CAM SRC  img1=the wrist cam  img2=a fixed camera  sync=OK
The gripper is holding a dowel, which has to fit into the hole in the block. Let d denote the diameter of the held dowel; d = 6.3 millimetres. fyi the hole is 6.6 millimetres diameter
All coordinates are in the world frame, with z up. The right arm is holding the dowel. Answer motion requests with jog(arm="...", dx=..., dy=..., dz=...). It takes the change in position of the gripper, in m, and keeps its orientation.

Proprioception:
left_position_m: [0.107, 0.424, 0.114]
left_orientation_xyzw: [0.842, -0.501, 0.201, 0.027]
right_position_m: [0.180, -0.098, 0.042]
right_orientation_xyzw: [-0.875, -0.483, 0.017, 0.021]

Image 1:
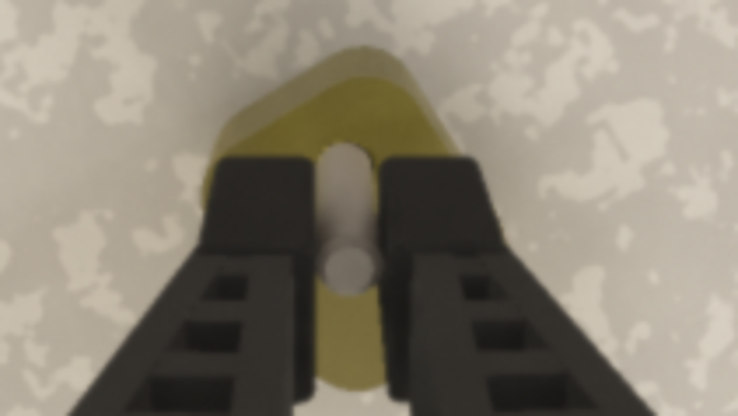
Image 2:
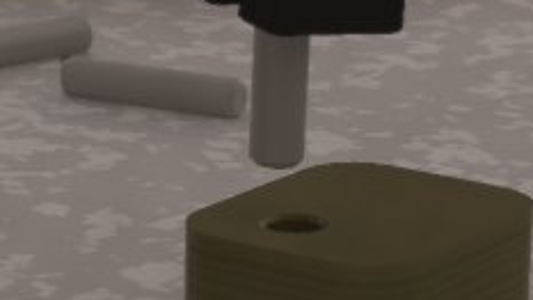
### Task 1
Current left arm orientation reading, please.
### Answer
[0.842, -0.501, 0.201, 0.027]
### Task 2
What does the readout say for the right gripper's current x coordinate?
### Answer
0.180
